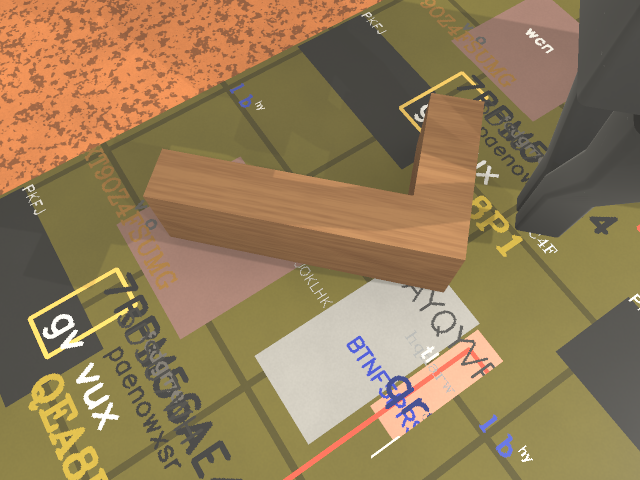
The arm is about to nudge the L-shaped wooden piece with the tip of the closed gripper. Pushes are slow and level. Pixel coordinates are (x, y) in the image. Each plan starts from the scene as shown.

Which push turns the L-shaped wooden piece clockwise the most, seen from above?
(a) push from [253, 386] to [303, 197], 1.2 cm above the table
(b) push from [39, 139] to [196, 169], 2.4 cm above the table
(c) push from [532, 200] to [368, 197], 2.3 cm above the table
(a)

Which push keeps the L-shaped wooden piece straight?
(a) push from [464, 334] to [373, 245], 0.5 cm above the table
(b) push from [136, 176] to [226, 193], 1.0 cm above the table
(b)

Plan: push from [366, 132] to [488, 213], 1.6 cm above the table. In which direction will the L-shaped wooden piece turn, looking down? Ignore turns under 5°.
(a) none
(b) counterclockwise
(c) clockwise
c

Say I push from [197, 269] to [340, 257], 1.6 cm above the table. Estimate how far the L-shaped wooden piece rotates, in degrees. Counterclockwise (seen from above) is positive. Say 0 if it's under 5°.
0

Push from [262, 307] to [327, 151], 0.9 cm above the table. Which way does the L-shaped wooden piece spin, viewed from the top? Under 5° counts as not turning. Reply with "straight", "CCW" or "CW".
CW

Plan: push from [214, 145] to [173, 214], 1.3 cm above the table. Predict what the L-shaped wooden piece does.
It slides, and turns counterclockwise by about 15° (seen from above).

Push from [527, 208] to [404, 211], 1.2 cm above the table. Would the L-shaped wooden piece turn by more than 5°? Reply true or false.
false

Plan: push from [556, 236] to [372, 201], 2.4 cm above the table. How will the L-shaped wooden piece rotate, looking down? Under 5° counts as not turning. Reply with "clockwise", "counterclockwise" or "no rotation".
no rotation

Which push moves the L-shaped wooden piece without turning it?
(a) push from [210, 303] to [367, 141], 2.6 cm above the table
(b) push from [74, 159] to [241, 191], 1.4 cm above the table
(b)
